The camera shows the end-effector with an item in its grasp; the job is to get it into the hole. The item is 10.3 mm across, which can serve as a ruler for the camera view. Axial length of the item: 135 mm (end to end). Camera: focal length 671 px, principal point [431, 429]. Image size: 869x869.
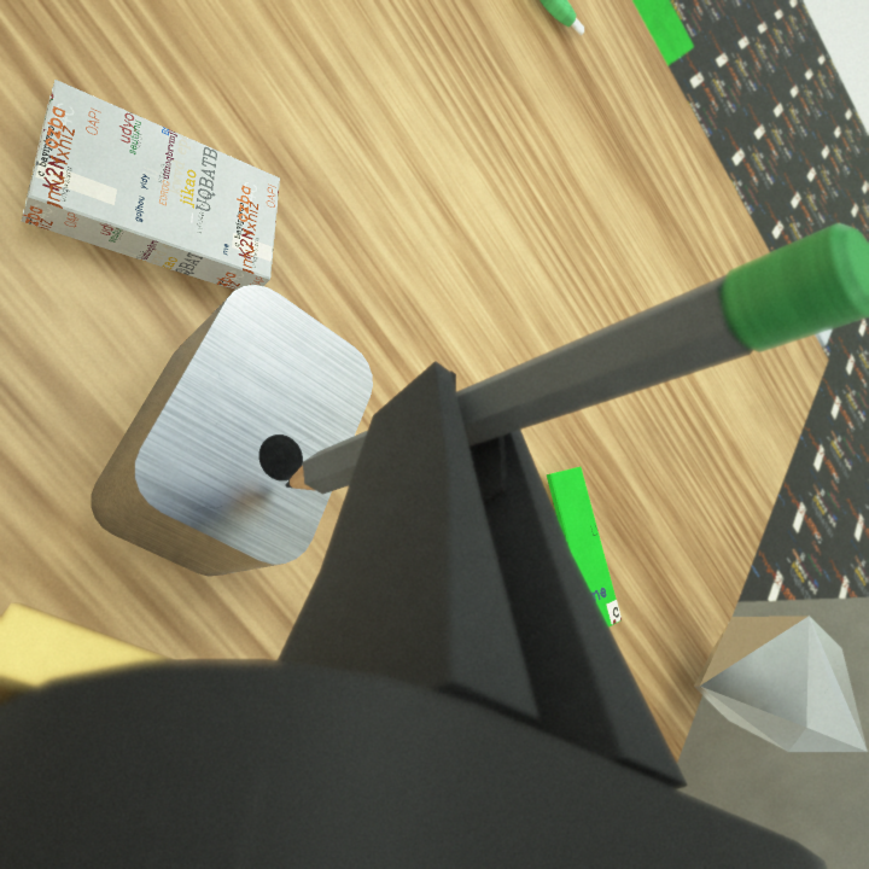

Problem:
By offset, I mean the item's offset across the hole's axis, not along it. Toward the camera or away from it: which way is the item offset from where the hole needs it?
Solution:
Toward
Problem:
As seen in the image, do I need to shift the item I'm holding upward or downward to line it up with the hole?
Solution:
upward
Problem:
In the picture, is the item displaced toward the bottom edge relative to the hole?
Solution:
Yes
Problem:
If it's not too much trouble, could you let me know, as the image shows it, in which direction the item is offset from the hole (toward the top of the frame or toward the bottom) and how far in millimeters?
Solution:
Toward the bottom of the frame, 7.3 mm
